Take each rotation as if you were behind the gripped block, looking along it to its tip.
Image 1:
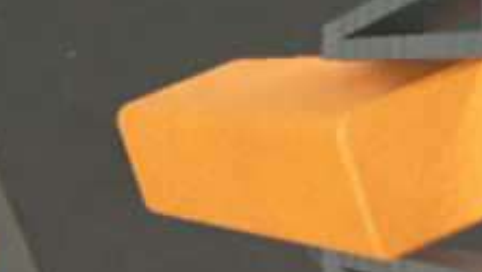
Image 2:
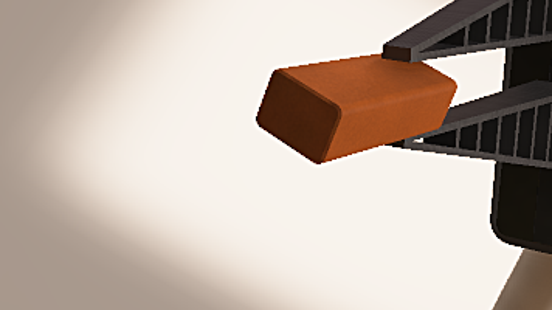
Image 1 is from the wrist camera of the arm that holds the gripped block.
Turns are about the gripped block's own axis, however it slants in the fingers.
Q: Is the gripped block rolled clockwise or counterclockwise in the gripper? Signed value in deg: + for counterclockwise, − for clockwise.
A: 20
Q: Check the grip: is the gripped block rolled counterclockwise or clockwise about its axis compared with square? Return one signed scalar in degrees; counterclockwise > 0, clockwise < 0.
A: 20
